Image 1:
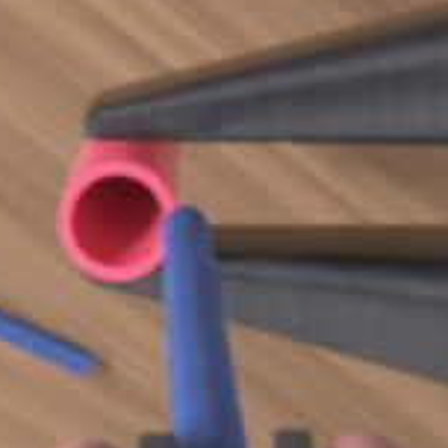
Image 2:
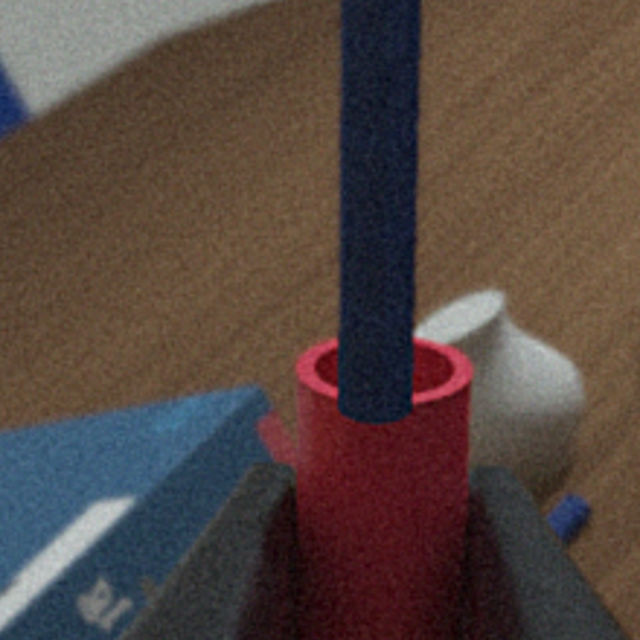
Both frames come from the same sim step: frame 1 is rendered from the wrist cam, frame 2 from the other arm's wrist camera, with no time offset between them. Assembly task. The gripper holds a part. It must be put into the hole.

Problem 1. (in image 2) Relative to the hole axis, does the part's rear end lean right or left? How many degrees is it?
0 degrees
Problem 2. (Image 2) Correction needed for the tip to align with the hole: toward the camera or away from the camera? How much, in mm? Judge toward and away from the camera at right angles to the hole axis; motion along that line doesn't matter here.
Away, 7 mm
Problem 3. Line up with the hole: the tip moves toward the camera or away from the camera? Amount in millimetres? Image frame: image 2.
Away, 7 mm
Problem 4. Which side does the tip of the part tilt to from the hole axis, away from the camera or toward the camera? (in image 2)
Away
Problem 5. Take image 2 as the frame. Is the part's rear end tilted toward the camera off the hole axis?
Yes
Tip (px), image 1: (184, 227)
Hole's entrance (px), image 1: (117, 220)
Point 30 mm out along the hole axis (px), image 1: (97, 314)
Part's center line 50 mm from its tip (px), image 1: (206, 424)
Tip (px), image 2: (375, 406)
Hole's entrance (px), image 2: (384, 367)
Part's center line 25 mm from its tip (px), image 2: (380, 54)
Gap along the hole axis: 0 mm
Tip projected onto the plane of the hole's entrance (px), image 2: (375, 410)
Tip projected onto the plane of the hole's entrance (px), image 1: (184, 227)
